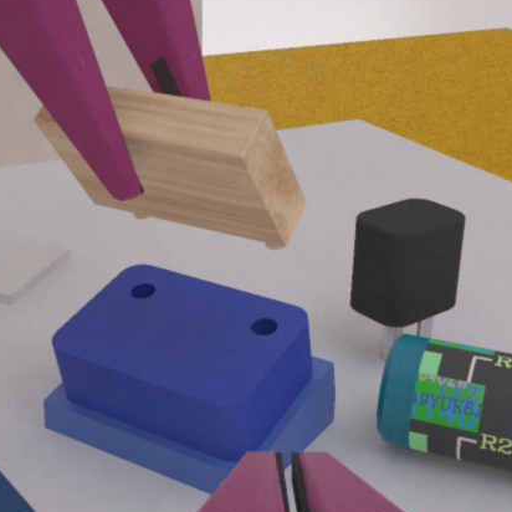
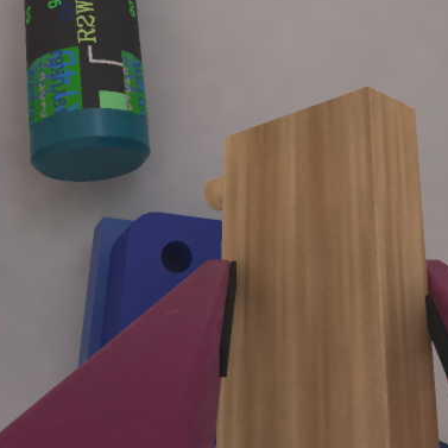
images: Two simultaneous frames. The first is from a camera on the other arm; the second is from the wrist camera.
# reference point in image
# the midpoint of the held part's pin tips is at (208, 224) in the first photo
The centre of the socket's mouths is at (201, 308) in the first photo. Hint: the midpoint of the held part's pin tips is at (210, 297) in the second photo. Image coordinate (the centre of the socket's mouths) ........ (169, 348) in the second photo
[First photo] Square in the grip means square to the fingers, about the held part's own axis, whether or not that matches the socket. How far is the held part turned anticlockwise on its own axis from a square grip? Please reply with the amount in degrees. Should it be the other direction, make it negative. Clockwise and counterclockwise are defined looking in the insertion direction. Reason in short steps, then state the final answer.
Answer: Across its leading end, its midline runs from (203, 234) to (213, 215)
Square in the fingers, that would run from (203, 234) to (213, 215)
So it's rolled about 0°
So: 0
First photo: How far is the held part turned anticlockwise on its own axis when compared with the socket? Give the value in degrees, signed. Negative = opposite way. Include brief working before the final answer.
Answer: Across its leading end, its midline runs from (203, 234) to (213, 215)
Matched to the socket, that would run from (203, 234) to (214, 215)
So it's rolled about 1° anticlockwise
So: +1
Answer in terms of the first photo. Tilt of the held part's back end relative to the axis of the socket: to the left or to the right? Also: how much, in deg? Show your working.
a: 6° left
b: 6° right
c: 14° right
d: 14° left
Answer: Leading end at (208, 224)
30 mm back along its center line: (169, 158)
If it were straight, that would be at (194, 127)
The difference has a component of 29.0 px to the left
At about 3.97 px/mm, that's 29.0 / 3.97 = 7.3 mm
Its back end leans asin(7.3 / 30) = 14° that way, so its leading end points to the right
So: d
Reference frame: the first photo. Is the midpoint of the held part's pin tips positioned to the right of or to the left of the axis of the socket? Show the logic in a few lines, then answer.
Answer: Leading end at (208, 224), socket at (201, 308)
Gap along the axis ≈ 30.6 mm
Pushed straight in, it lands at (221, 312)
Its miss has a component of 19.0 px to the right
Scale that way ≈ 3.44 px/mm
Offset = 19.0 / 3.44 = 5.5 mm
So: Right
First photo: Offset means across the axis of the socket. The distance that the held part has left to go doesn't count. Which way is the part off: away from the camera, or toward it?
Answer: toward
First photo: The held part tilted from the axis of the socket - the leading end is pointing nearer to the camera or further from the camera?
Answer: Further
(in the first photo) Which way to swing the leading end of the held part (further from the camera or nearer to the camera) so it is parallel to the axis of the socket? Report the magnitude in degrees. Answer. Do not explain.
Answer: Nearer, 20°
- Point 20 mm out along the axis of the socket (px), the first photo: (192, 252)
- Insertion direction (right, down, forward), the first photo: [0.11, 0.82, 0.56]
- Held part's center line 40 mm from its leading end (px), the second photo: (369, 269)
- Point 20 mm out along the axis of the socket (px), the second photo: (195, 337)
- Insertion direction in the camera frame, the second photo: [-0.38, 0.38, 0.85]
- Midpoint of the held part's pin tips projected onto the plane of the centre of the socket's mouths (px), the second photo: (170, 318)
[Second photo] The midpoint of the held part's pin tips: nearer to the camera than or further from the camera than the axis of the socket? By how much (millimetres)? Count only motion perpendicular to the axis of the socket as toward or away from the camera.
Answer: Further, 2.7 mm
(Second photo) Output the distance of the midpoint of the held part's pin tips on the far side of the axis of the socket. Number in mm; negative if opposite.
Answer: +2.7
